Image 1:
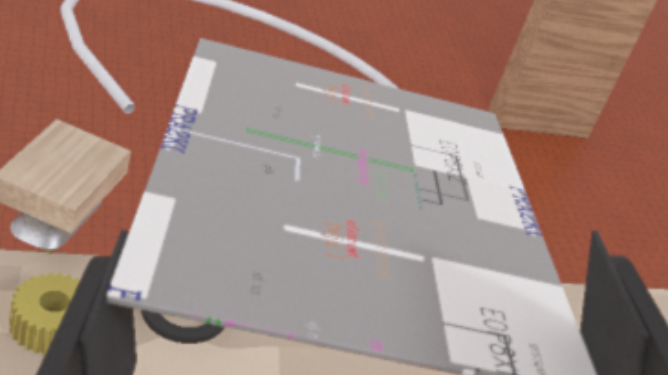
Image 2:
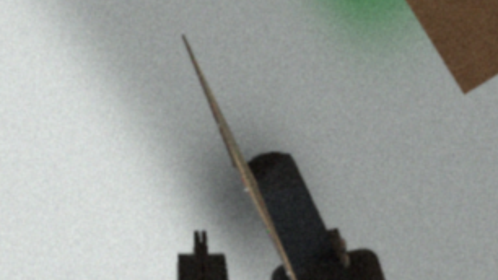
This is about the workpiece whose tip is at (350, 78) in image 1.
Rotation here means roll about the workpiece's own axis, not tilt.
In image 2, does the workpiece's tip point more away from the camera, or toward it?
toward
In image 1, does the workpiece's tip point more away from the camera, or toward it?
away
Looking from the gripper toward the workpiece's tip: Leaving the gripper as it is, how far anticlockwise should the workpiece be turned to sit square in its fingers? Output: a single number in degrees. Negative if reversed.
14
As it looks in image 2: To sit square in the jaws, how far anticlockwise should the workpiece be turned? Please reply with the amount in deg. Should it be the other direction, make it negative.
-14
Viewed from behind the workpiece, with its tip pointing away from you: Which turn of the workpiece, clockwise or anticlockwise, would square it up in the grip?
anticlockwise
